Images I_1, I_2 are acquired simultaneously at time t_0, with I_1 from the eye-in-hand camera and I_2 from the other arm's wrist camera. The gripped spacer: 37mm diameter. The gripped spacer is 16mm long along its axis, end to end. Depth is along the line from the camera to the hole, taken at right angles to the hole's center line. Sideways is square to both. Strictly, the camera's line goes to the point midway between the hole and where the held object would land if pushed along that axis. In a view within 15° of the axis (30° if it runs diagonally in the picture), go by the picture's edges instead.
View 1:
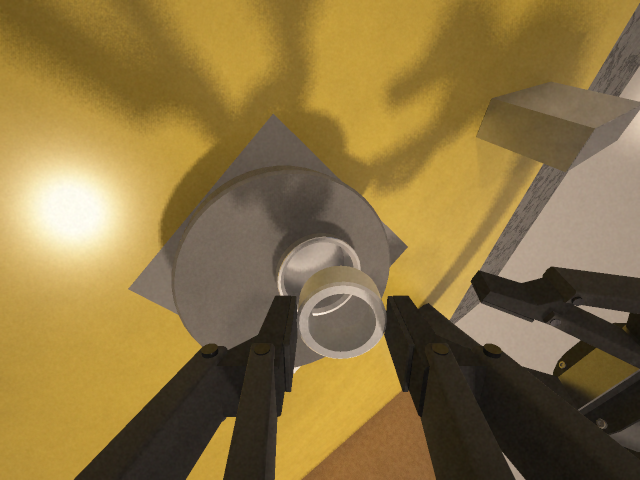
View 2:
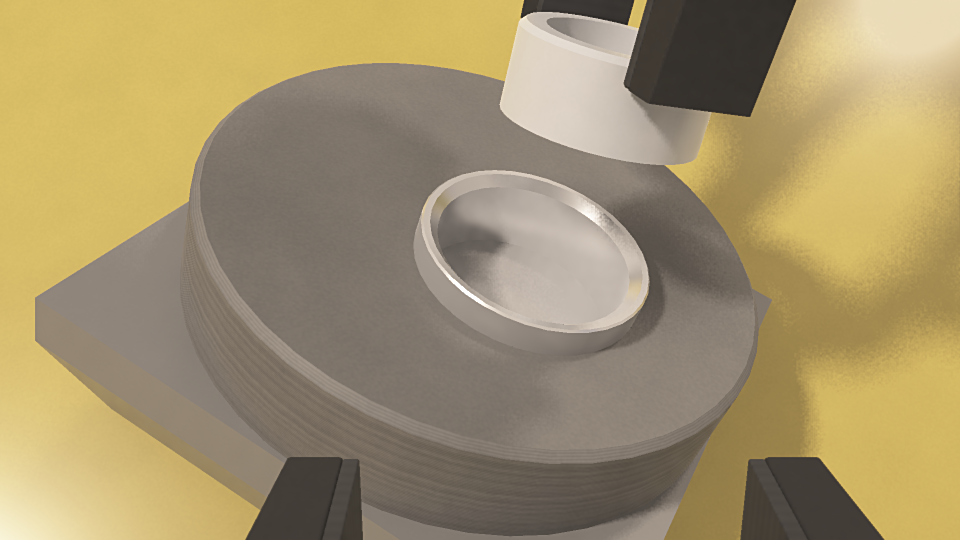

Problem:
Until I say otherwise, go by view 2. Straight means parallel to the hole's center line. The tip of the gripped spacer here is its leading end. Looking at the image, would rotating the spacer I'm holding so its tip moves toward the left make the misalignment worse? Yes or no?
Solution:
No
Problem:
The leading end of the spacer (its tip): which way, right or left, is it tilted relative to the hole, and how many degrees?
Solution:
Right, 8.1°
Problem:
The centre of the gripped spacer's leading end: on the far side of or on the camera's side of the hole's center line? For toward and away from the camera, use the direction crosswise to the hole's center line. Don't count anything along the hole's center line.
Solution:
Far side
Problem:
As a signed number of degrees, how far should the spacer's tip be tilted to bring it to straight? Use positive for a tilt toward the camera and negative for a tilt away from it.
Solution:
-14.5°
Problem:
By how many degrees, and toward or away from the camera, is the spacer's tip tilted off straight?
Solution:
14.5 degrees, toward the camera.
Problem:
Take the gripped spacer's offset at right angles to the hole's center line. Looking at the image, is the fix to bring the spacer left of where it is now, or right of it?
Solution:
The fix is to bring it left.
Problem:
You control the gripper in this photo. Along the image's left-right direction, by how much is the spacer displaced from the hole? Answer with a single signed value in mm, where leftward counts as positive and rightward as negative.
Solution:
-2 mm
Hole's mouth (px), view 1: (321,278)
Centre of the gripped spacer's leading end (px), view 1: (339,302)
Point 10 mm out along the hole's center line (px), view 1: (326,286)
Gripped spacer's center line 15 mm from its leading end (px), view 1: (341,322)
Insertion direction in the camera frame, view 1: [-0.28, -0.33, 0.90]
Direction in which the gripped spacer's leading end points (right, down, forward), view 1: [0.00, -0.33, 0.95]
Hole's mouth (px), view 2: (538,243)
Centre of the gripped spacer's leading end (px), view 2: (598,126)
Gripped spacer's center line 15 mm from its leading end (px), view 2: (621,45)
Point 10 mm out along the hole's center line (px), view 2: (554,205)
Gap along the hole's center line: 29 mm
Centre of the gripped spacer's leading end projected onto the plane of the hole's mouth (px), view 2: (546,244)
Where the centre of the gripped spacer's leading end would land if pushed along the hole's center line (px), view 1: (321,275)
